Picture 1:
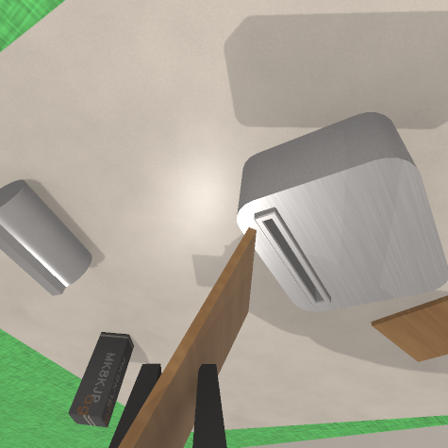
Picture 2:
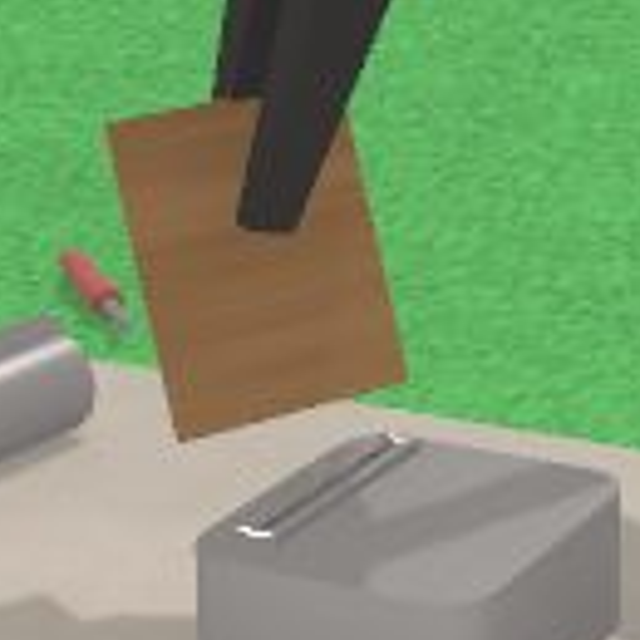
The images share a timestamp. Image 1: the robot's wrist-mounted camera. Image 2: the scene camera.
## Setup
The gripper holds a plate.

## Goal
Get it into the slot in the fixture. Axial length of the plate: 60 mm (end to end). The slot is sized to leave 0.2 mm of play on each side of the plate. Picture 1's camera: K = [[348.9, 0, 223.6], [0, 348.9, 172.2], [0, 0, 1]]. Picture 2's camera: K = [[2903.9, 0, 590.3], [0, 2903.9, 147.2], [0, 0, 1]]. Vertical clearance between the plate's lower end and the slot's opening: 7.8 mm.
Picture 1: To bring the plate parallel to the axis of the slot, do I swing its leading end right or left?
left
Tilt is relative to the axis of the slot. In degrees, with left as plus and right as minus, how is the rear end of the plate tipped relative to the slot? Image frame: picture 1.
+20°
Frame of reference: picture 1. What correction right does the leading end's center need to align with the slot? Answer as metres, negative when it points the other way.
0.0167
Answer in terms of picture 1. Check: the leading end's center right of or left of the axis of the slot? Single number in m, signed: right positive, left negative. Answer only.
-0.0167
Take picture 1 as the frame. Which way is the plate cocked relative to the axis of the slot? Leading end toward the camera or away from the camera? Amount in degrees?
1° toward
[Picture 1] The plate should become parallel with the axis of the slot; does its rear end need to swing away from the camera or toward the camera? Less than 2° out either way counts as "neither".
neither
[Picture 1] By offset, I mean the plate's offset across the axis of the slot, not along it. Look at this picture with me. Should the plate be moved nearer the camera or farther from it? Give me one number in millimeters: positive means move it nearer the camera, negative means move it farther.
-3.6 mm
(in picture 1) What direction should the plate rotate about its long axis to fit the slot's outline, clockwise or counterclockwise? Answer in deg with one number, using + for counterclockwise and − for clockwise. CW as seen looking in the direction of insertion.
31
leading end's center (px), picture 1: [248, 274]
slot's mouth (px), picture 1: [296, 265]
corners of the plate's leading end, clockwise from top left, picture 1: [249, 226], [256, 229], [248, 311], [242, 308]
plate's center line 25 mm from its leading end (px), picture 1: [214, 339]
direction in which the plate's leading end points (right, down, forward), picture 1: [0.45, -0.57, 0.68]
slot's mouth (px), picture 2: [332, 480]
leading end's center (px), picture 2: [296, 411]
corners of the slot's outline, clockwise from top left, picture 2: [254, 525], [390, 436], [403, 439], [269, 528]
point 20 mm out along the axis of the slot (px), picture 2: [330, 378]
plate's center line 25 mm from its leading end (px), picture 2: [266, 282]
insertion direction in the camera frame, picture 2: [-0.01, 0.97, 0.26]
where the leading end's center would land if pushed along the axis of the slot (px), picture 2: [297, 450]
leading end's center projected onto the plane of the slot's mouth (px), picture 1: [250, 256]
